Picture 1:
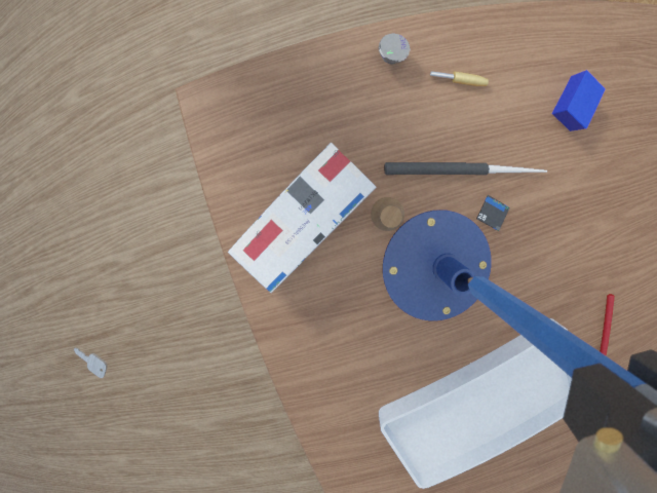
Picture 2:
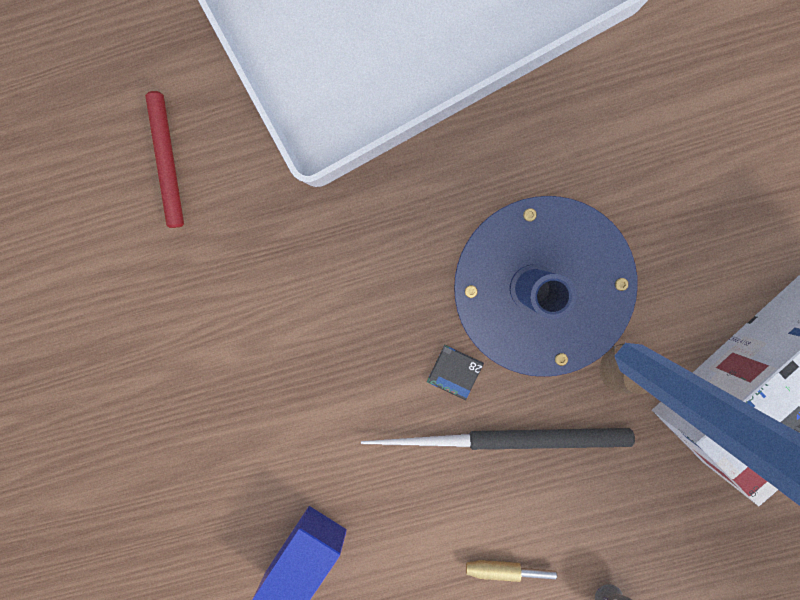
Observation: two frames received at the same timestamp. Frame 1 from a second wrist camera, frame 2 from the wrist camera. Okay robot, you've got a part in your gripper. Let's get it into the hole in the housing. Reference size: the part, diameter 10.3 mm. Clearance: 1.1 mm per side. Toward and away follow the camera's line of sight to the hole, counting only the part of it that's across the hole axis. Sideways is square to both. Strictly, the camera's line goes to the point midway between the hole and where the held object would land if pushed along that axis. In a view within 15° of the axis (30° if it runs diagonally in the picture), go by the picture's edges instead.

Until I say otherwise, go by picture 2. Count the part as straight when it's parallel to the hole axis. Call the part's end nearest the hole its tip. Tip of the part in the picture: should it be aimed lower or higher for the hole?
lower
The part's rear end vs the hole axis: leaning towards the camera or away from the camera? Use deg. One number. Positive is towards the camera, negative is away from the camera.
-2
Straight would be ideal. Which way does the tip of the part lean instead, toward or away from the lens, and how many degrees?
Toward the lens, 2°
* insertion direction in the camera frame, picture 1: [0.01, -0.19, 0.98]
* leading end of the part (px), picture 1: (468, 279)
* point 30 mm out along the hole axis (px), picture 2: (574, 305)
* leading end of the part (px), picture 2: (615, 347)
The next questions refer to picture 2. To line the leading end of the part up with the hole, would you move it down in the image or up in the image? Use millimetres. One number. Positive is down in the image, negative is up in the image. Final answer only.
-6.5
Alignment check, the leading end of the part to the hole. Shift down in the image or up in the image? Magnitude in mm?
up, 6.5 mm
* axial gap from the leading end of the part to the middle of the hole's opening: 38.0 mm
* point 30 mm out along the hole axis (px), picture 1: (481, 297)
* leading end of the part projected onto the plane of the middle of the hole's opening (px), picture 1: (448, 262)
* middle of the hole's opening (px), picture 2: (553, 296)
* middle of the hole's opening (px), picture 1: (464, 282)
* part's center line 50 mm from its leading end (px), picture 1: (508, 307)
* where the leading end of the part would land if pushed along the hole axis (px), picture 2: (582, 329)
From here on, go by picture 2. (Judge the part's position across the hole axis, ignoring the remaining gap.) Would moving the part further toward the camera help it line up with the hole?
Yes
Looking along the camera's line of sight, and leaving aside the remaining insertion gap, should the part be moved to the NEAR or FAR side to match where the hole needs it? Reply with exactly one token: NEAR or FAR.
NEAR
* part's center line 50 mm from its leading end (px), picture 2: (690, 396)
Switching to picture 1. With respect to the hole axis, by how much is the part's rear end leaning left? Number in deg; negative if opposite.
+1
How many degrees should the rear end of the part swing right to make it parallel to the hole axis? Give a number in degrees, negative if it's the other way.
+1
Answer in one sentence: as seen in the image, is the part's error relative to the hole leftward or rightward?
Its error is leftward.
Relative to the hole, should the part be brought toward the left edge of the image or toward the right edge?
It should be brought toward the right edge.
